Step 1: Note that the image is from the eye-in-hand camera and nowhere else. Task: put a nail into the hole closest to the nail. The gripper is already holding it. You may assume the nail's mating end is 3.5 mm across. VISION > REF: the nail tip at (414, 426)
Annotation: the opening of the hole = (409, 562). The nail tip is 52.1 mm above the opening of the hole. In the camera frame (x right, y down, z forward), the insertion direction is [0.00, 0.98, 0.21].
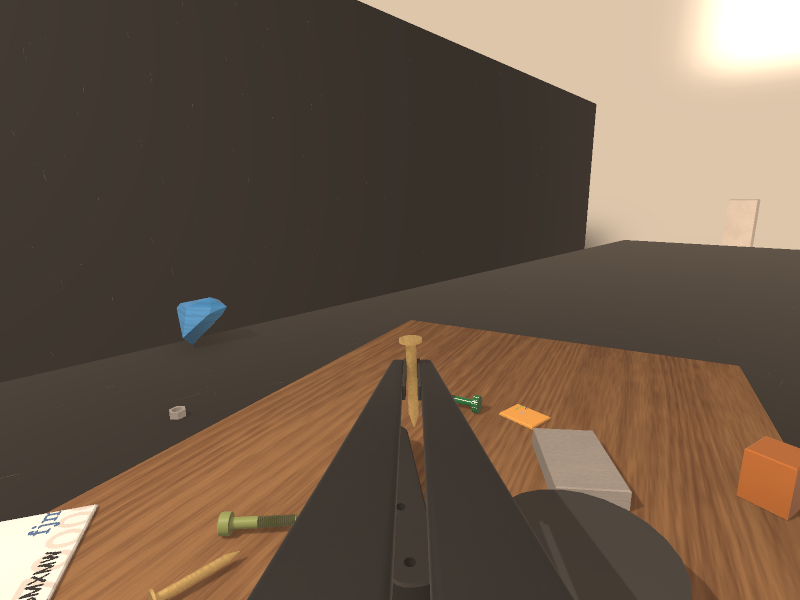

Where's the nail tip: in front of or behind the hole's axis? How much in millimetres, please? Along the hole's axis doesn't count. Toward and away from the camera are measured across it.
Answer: 3.7 mm behind

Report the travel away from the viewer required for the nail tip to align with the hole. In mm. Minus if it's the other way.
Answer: -3.7

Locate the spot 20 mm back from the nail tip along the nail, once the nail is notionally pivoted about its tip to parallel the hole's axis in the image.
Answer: (414, 372)

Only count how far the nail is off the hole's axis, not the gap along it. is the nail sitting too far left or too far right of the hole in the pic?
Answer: too far right

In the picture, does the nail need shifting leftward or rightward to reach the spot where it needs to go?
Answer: It needs shifting leftward.

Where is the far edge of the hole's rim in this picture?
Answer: (409, 557)

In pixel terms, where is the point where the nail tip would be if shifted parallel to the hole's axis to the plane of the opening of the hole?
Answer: (413, 554)

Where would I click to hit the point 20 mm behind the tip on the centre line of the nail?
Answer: (412, 373)

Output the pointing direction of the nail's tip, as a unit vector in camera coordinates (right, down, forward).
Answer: [0.05, 0.97, 0.22]

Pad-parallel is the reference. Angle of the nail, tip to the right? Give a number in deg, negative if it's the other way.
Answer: 2

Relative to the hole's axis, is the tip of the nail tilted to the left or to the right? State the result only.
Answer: right

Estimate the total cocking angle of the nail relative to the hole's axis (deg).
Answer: 3

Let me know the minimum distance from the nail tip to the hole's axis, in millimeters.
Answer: 4.0
